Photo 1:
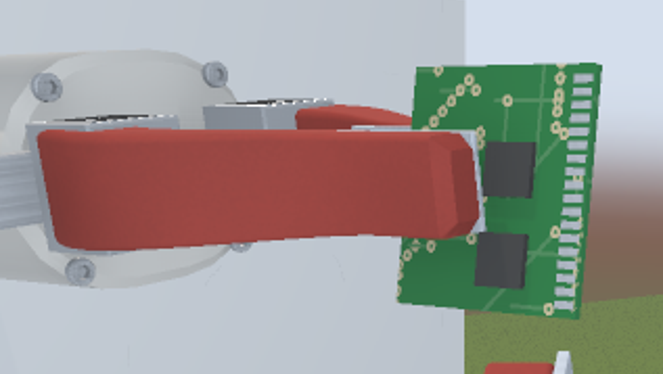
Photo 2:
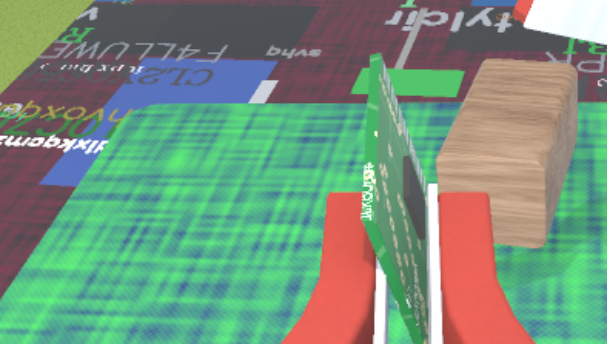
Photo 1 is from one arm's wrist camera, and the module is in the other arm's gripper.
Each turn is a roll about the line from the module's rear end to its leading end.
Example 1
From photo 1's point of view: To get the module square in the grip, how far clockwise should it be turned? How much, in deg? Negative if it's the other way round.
-16

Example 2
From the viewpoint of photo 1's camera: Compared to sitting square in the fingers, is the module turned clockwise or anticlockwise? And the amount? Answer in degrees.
16° clockwise

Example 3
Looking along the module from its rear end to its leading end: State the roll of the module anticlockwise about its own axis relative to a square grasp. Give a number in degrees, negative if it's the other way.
16
